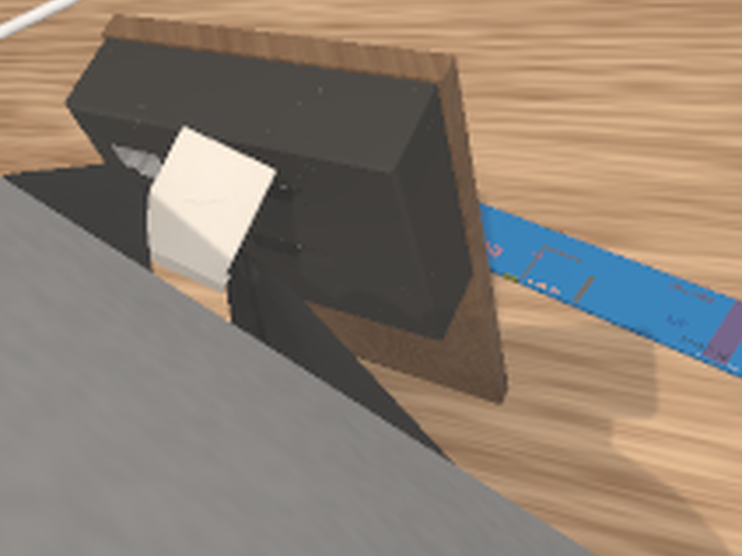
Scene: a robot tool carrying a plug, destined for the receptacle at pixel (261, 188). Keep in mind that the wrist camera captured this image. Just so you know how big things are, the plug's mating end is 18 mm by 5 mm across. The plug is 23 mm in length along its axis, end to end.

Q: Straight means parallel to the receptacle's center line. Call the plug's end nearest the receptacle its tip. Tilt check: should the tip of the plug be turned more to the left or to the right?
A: right
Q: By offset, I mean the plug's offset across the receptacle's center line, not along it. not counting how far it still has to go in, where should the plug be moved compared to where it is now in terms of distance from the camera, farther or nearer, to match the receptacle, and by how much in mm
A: farther, 13 mm
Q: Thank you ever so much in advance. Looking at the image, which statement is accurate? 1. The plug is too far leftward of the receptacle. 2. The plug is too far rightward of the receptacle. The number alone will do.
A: 1
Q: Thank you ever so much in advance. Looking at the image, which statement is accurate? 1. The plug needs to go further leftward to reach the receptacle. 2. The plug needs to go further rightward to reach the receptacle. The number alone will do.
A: 2
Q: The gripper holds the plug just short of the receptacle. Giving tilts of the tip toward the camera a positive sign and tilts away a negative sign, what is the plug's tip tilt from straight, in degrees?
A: +4°
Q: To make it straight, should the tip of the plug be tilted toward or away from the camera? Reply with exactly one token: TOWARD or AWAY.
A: AWAY
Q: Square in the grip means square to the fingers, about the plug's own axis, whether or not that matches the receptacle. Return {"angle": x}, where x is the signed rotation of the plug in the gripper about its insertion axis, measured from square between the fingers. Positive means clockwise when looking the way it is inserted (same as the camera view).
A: {"angle": -14}
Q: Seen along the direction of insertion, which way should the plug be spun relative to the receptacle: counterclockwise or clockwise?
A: It should be spun counterclockwise.
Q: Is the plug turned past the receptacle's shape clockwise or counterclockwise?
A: clockwise
